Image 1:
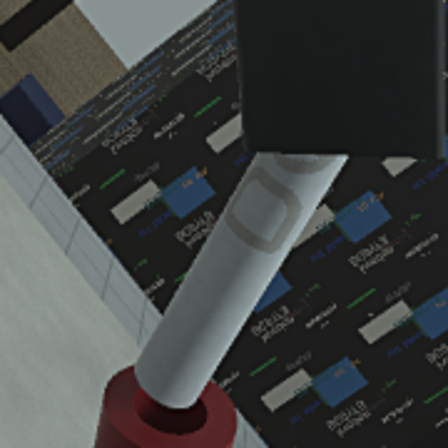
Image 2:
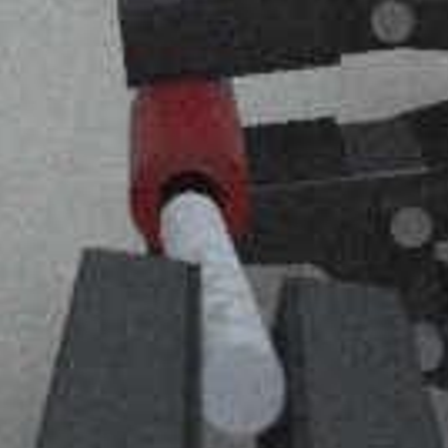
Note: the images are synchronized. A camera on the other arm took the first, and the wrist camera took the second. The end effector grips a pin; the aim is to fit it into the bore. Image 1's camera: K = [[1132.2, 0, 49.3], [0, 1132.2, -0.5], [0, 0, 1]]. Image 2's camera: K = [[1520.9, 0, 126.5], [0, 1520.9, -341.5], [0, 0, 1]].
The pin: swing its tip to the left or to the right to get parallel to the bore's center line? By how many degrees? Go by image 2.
Right, 4°
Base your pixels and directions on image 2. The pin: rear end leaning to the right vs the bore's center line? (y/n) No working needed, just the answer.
Yes
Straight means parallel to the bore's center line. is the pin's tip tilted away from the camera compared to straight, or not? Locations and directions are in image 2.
yes
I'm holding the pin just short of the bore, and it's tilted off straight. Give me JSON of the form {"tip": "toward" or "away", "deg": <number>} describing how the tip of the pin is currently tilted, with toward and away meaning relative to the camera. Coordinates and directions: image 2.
{"tip": "away", "deg": 15}
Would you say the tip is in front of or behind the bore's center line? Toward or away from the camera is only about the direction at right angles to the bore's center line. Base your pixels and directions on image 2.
Behind
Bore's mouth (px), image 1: (170, 407)
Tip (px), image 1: (166, 380)
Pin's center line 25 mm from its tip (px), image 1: (292, 170)
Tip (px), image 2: (190, 225)
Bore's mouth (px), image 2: (190, 202)
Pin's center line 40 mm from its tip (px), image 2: (235, 369)
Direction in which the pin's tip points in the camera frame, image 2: [-0.04, 0.10, 0.99]
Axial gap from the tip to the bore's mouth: 3 mm
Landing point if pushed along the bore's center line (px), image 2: (189, 210)
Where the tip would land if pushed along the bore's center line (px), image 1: (160, 405)
